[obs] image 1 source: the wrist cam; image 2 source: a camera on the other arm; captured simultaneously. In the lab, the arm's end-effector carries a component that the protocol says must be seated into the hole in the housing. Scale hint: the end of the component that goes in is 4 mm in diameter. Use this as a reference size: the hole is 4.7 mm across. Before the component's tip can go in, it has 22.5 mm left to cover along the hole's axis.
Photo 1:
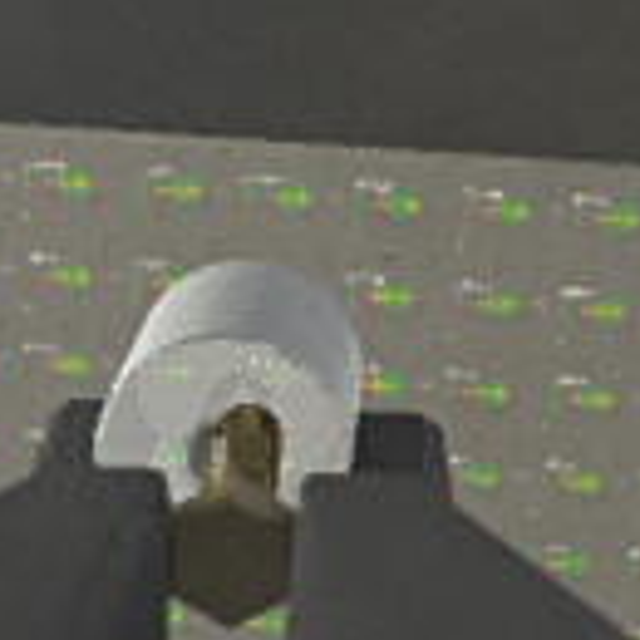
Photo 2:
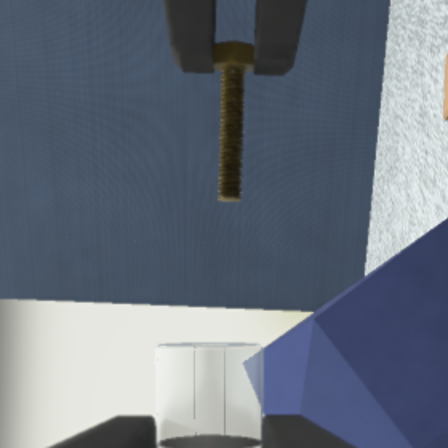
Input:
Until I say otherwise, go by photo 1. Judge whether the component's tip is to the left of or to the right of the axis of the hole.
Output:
Right
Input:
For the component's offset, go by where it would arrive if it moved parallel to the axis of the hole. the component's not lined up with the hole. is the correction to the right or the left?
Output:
to the left
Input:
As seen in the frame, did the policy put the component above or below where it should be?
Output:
Above
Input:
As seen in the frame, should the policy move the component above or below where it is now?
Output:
Below
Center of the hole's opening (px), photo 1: (222, 459)
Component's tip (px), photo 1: (248, 435)
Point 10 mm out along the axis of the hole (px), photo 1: (208, 502)
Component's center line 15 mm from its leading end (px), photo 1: (238, 512)
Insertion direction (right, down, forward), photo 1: [0.04, -0.28, 0.96]
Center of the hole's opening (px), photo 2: (209, 344)
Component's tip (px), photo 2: (229, 200)
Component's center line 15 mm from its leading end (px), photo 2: (232, 103)
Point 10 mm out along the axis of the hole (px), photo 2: (208, 278)
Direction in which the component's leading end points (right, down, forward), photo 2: [-0.03, 0.99, 0.12]
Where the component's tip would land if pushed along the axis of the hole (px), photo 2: (230, 342)
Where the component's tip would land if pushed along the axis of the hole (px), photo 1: (273, 344)
